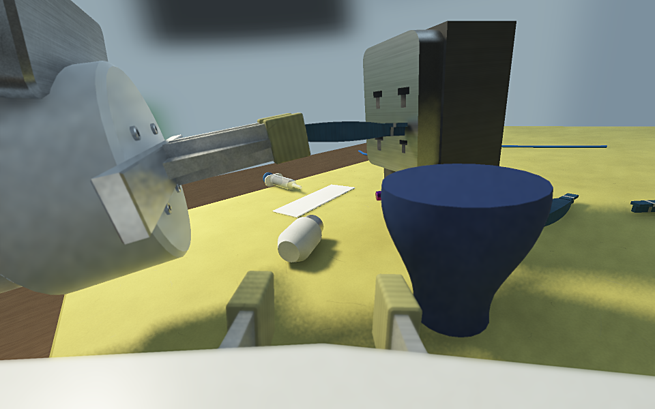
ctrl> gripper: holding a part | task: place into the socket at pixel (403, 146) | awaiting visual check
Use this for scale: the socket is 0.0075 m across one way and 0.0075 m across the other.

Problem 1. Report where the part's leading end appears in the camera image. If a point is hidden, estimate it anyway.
(403, 129)
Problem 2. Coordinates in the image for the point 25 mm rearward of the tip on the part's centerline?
(365, 130)
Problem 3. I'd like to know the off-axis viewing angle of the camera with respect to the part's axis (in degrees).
51
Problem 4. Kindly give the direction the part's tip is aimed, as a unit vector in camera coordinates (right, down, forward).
[0.91, -0.14, 0.39]
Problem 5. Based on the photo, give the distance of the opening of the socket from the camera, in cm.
17.2 cm
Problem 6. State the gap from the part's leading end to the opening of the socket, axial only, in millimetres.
1
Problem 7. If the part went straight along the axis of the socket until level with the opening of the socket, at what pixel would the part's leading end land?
(405, 128)
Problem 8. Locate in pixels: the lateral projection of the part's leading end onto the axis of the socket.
(401, 146)
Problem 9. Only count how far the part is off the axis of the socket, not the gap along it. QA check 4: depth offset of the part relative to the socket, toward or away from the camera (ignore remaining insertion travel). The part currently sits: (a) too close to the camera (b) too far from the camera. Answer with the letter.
a
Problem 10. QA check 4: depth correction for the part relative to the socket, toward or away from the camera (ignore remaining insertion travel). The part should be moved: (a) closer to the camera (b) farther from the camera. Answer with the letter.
b
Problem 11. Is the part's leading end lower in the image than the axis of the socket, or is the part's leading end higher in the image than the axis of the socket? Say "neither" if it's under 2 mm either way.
higher
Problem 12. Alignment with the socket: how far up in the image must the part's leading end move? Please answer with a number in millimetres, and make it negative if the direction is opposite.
-10
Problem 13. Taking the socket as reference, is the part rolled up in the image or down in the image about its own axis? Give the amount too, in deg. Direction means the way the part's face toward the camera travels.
Hard to tell from this view: somewhere between 17° up and 16° down. I'd look again from closer, or from another side.
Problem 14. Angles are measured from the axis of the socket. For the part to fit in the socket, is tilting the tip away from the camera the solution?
No
